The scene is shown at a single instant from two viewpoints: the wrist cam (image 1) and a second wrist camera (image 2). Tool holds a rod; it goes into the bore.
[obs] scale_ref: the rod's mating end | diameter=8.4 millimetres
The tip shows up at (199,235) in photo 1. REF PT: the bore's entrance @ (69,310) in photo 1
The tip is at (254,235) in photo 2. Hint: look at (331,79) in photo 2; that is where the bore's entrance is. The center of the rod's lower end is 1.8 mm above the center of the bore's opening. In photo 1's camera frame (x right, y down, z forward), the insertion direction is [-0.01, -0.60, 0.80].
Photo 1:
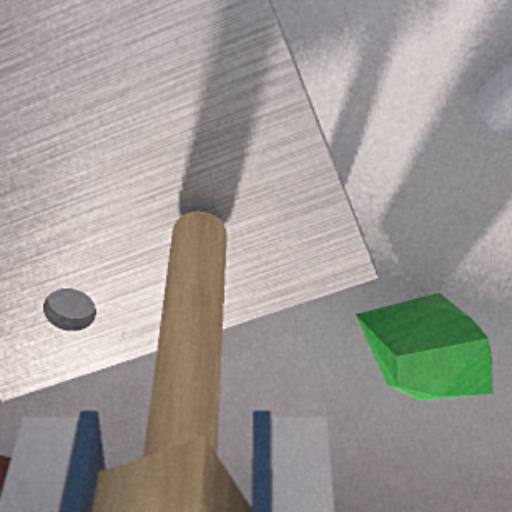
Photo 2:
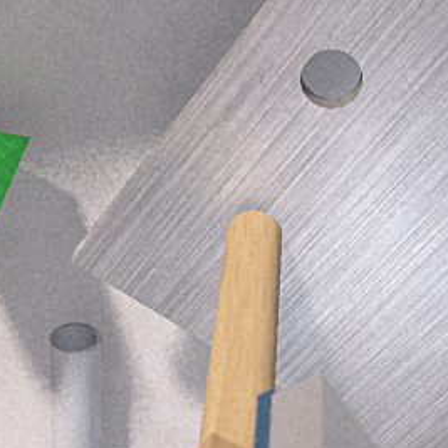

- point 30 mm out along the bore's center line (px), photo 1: (38,436)
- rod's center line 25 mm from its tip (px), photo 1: (190,335)
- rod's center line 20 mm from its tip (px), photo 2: (247,312)
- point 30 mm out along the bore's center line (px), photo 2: (334,186)
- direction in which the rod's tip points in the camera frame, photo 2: [0.00, -0.60, 0.80]
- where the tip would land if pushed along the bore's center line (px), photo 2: (255,228)
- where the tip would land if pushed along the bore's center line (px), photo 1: (200,229)
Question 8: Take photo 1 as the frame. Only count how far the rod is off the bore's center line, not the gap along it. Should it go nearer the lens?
No
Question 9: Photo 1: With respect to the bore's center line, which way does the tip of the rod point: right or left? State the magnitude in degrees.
0°
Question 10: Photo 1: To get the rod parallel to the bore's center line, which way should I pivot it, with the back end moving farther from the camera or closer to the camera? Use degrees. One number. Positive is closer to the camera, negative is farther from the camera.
0
